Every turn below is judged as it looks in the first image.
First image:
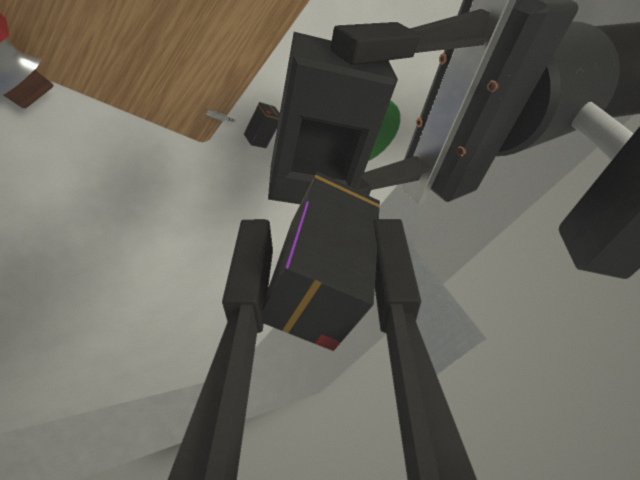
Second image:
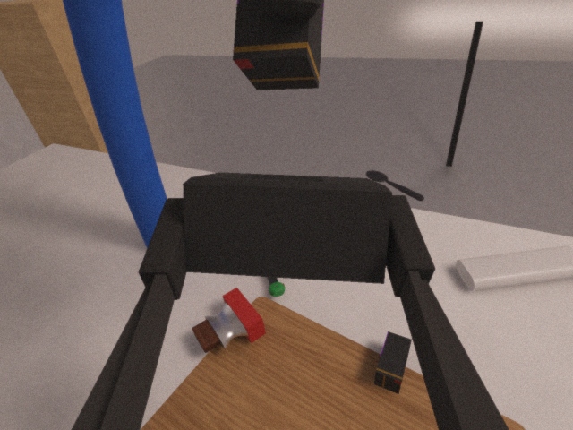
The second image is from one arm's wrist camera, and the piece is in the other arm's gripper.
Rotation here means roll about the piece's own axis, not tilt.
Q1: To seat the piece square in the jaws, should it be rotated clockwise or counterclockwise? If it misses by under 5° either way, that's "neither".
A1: counterclockwise
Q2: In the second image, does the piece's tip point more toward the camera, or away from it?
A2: toward
